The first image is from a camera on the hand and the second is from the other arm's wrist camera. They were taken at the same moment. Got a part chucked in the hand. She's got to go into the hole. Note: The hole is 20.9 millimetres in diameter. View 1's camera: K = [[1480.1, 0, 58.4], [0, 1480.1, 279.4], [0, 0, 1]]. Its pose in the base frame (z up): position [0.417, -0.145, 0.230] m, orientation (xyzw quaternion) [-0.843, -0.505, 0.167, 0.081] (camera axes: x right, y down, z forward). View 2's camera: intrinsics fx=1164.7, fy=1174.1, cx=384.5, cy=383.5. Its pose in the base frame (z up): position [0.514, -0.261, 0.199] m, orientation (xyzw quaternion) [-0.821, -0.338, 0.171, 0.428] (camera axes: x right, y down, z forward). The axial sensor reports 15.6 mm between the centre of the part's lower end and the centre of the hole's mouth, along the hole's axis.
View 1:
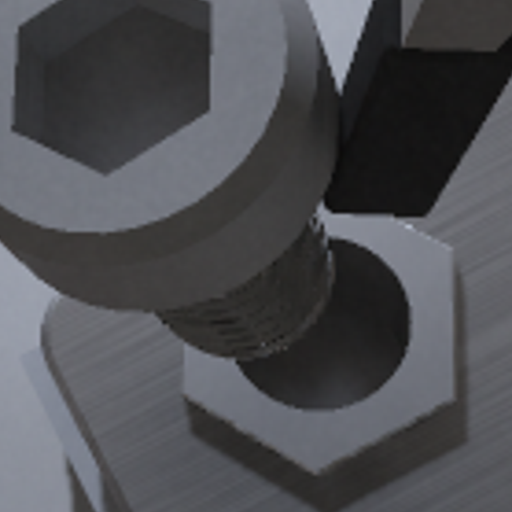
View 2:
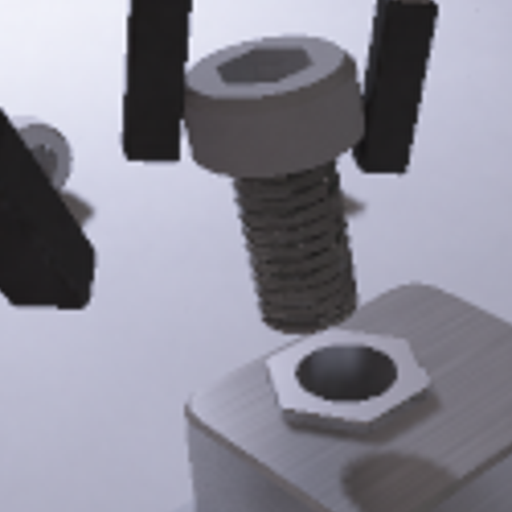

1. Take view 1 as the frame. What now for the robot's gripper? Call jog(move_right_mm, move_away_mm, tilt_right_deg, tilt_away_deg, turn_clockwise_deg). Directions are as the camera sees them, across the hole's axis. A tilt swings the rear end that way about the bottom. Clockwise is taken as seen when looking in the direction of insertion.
jog(6.8, -2.2, 7, -2, 0)
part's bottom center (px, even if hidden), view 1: (244, 273)
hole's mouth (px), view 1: (317, 321)
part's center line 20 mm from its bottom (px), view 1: (199, 204)
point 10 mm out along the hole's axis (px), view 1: (314, 295)
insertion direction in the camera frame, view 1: [0.20, 0.31, 0.93]
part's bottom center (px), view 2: (309, 308)
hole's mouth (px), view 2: (346, 372)
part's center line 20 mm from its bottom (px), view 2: (292, 216)
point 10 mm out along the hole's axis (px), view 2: (346, 330)
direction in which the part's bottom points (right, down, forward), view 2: [0.12, 0.80, 0.59]
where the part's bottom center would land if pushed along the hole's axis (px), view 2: (311, 375)
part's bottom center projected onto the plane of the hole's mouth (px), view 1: (255, 315)

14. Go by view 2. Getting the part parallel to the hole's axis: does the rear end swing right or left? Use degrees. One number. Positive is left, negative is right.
-7

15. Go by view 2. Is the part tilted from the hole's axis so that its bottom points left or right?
right

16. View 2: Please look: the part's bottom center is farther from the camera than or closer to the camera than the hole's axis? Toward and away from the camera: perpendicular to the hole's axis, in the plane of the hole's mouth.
closer

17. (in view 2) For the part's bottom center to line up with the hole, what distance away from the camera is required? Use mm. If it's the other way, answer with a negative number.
+0.8
